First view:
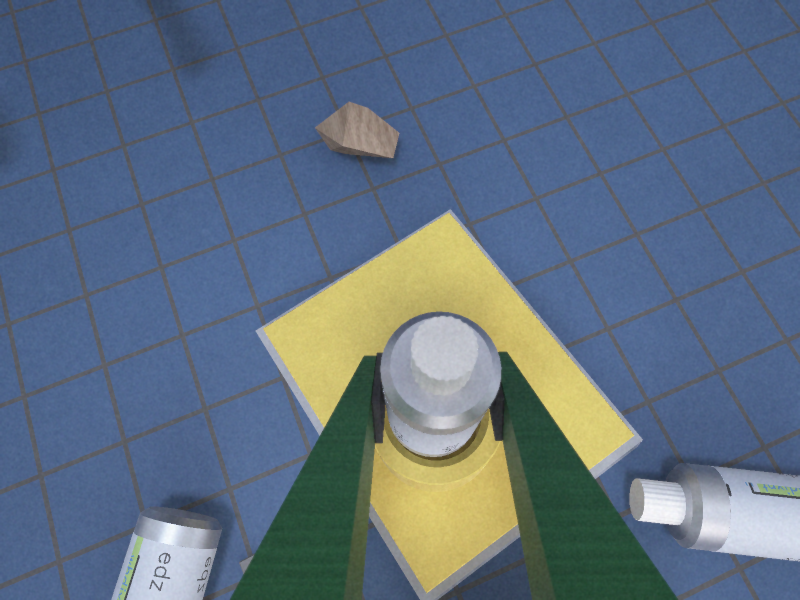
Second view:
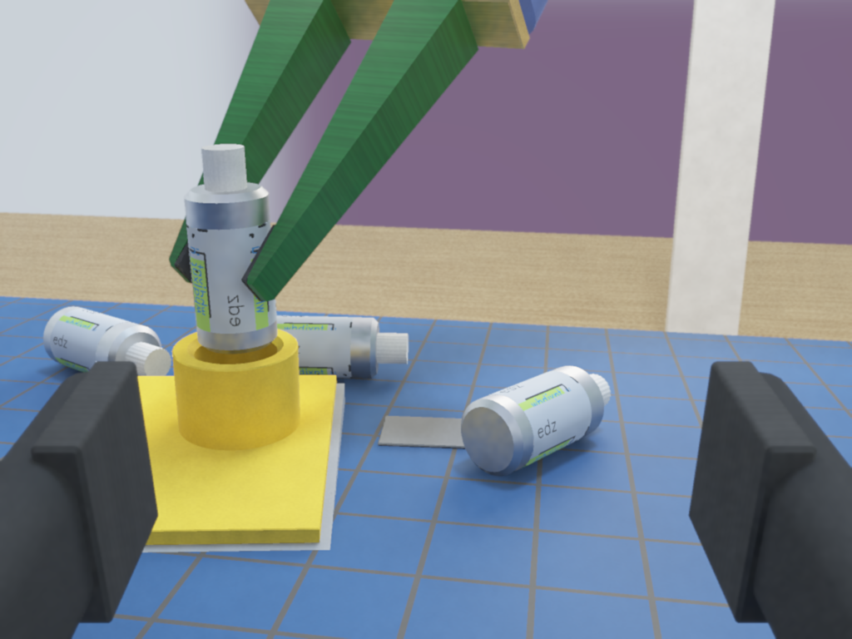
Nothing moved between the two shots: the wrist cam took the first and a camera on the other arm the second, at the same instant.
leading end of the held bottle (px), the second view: (238, 342)
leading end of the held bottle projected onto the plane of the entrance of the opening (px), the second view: (238, 346)
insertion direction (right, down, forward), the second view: [-0.02, 0.94, 0.34]
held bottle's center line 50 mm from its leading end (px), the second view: (225, 183)
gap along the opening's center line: 1.4 mm
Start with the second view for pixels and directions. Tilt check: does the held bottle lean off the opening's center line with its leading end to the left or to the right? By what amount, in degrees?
right, 1°
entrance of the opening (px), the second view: (235, 345)
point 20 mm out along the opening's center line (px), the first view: (436, 396)
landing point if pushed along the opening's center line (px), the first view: (432, 413)
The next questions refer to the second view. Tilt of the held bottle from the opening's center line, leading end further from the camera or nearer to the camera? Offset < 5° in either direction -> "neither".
neither
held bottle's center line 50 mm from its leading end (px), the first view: (441, 363)
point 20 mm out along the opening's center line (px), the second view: (232, 285)
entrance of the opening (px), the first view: (435, 412)
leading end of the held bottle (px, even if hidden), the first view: (432, 412)
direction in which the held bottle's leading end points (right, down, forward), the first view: [0.01, 0.38, 0.93]
